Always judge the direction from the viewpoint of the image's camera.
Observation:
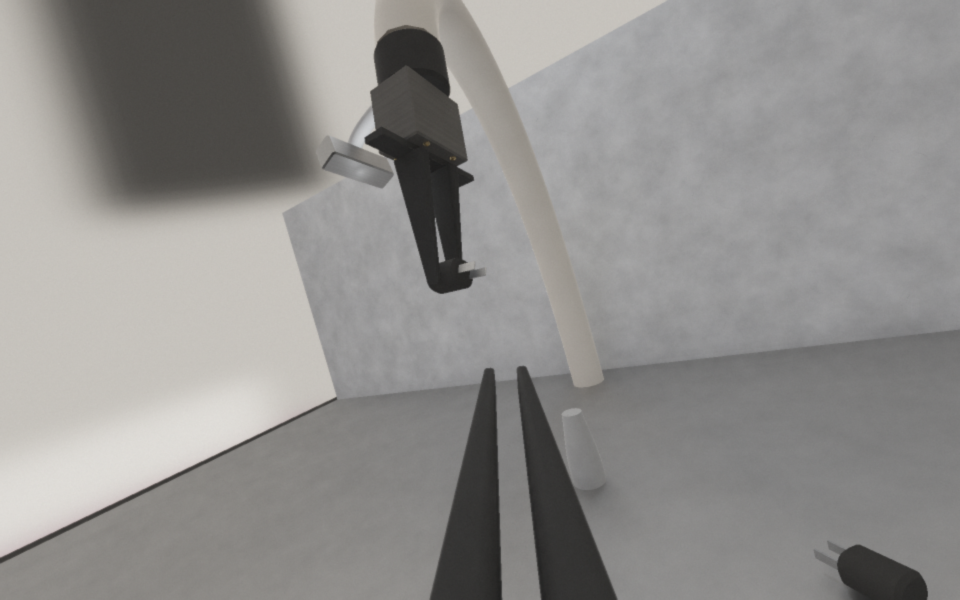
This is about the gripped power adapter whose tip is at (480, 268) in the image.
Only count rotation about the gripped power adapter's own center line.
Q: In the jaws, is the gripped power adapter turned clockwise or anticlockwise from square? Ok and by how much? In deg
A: 16° clockwise
